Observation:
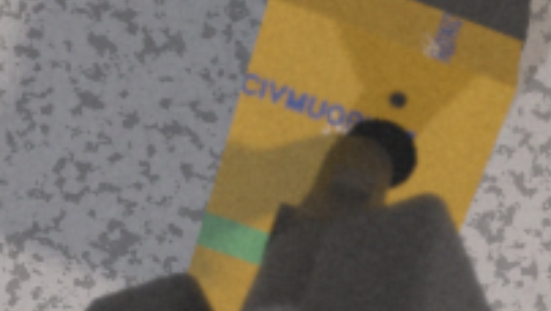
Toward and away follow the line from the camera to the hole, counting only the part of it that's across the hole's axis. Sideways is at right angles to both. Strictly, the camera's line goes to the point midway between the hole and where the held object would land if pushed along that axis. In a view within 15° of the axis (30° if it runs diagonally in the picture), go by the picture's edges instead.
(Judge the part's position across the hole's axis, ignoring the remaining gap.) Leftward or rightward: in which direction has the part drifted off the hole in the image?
Leftward
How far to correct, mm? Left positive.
-1.7 mm
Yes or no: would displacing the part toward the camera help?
Yes
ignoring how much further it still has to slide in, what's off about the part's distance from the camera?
it's too far
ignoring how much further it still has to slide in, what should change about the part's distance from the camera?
make it closer
